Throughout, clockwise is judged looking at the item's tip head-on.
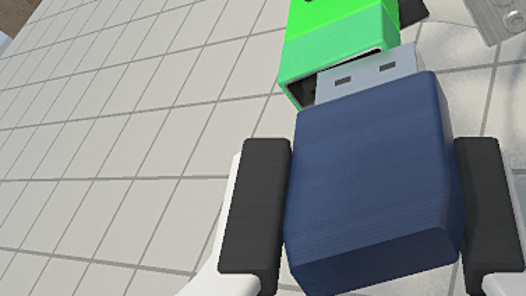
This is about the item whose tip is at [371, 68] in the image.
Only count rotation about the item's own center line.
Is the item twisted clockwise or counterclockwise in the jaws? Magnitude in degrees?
clockwise, 22°
